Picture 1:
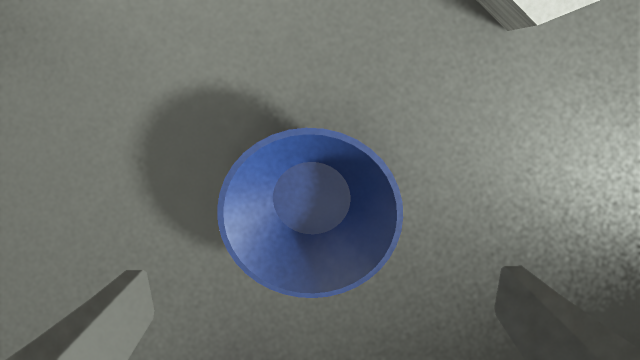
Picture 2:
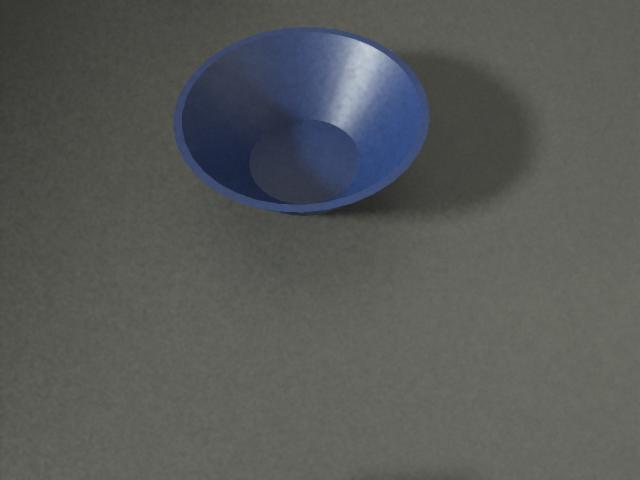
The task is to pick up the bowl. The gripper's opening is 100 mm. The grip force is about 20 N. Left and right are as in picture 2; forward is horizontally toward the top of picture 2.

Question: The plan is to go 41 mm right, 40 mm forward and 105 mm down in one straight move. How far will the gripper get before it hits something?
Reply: All the way
